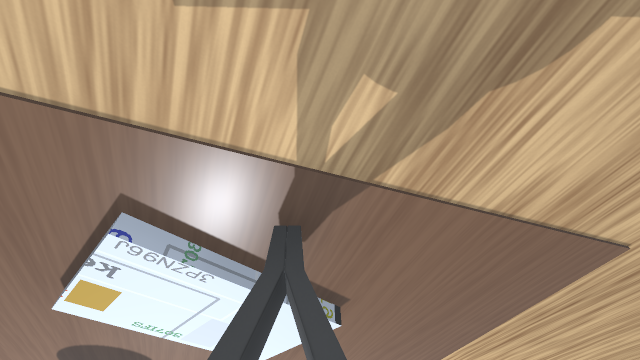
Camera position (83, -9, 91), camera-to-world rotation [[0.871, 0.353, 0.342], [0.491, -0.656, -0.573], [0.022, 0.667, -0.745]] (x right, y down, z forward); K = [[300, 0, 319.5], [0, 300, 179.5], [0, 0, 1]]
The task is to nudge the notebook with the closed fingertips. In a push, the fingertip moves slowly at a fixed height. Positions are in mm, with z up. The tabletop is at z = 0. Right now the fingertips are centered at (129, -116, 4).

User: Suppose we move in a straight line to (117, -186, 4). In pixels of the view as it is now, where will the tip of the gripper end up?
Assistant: (219, 298)

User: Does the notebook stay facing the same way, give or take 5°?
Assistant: Yes

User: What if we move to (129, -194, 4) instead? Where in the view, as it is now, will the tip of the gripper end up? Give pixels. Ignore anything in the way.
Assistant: (234, 307)

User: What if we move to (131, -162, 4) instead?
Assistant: (256, 284)

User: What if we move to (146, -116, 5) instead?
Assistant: (320, 252)

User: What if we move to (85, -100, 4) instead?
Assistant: (205, 186)

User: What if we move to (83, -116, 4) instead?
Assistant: (190, 209)
